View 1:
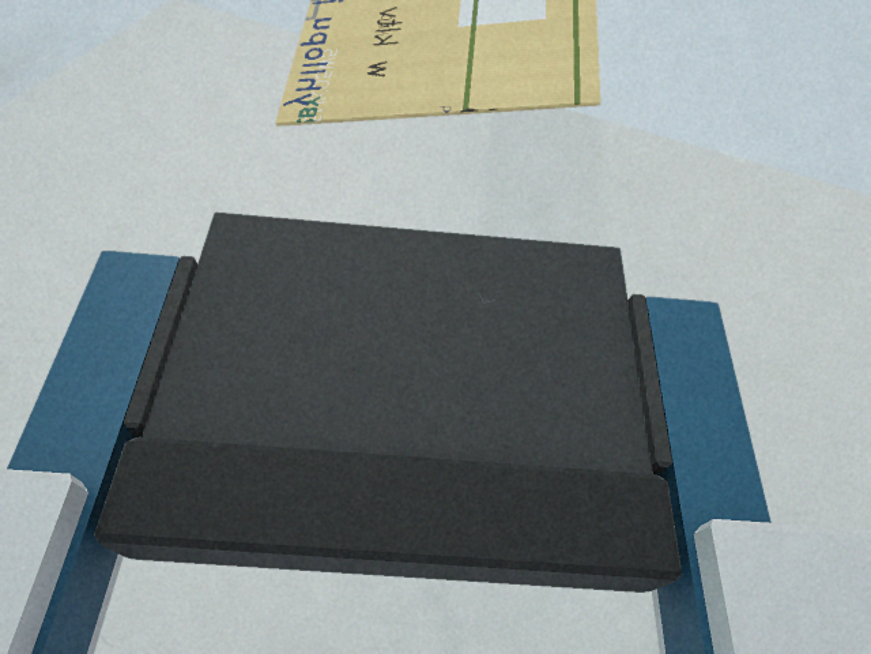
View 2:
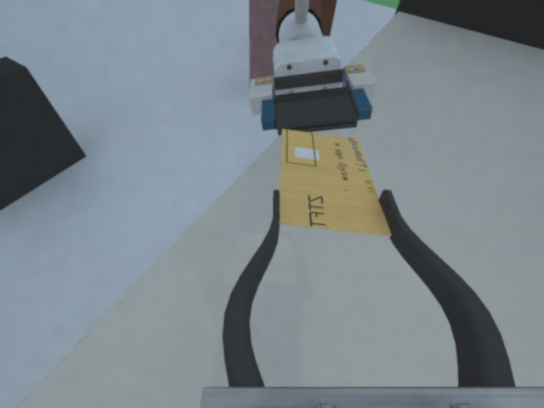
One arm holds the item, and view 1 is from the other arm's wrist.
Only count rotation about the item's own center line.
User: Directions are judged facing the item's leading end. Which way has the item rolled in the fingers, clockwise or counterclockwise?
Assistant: counterclockwise
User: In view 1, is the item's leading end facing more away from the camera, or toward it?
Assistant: toward
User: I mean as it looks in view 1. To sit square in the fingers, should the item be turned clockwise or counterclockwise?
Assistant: clockwise
